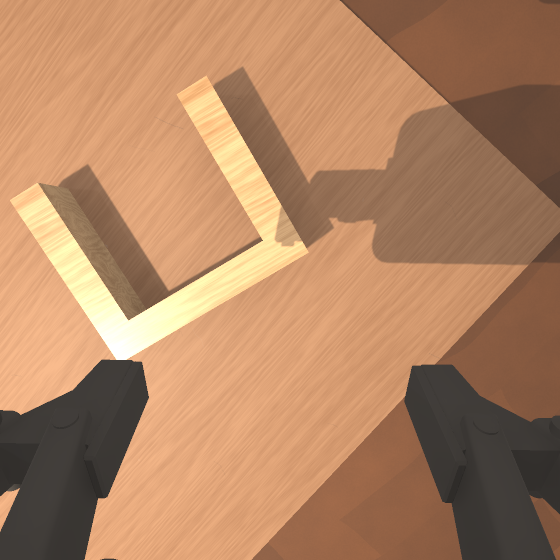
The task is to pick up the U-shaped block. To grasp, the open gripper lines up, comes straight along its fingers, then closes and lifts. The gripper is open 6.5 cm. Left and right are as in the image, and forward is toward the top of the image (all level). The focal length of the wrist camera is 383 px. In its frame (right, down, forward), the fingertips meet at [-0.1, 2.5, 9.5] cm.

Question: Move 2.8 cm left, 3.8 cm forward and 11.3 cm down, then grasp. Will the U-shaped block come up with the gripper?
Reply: No
